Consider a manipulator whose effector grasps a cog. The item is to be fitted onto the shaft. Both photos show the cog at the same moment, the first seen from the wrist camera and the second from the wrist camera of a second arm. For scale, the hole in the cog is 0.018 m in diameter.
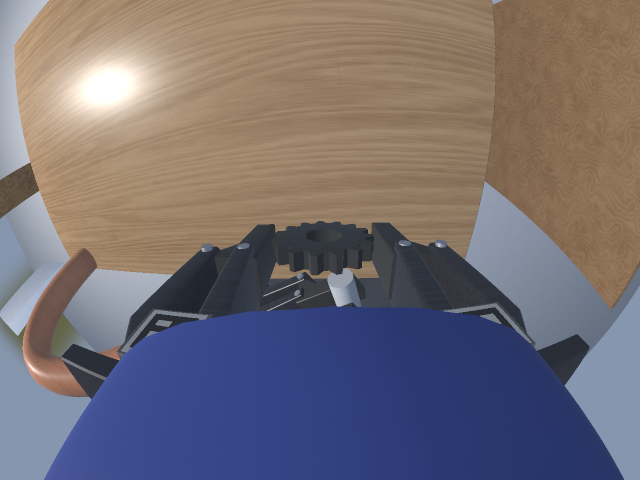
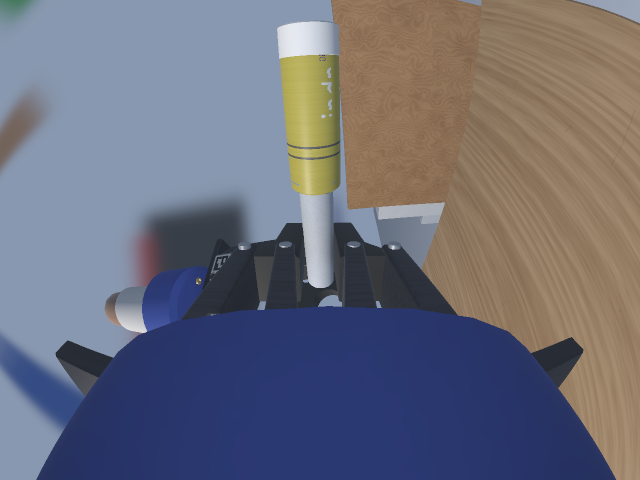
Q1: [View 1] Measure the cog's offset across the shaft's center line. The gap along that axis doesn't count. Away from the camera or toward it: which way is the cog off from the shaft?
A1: away
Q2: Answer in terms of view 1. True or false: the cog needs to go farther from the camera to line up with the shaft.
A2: False
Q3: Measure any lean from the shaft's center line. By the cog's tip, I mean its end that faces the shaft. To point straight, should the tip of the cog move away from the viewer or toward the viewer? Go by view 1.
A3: away
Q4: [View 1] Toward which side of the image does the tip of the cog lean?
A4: Left
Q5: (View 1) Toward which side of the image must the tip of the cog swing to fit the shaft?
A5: Right
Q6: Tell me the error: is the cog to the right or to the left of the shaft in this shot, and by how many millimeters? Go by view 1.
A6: To the left, 4 millimeters
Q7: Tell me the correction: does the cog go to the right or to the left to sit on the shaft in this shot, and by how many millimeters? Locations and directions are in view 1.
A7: To the right, 4 millimeters
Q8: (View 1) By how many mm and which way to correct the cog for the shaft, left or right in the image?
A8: 4 mm right
